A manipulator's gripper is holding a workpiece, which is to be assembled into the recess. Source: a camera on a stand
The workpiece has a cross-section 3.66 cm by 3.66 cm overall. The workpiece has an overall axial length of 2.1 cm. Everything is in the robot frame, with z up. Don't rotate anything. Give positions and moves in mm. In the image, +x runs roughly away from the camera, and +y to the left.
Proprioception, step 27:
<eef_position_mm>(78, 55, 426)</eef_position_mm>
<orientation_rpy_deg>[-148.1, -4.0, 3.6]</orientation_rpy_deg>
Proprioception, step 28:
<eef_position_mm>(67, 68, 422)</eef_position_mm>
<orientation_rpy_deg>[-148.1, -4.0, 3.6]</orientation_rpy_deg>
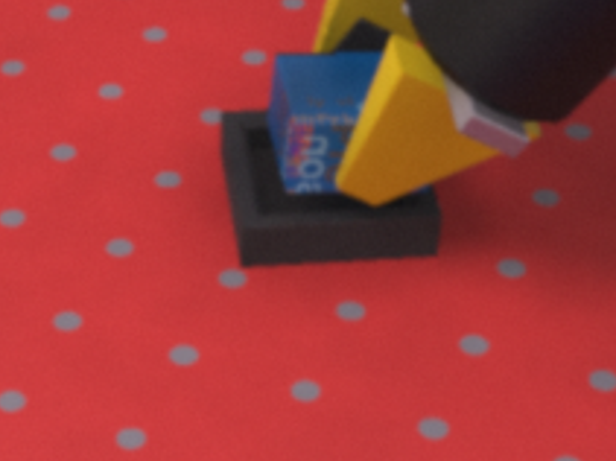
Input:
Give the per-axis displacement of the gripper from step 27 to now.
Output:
(-11, 13, -4)

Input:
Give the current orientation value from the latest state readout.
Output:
[-148.1, -4.0, 3.6]

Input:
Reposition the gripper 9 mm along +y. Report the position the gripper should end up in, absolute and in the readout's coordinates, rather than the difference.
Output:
(67, 77, 422)
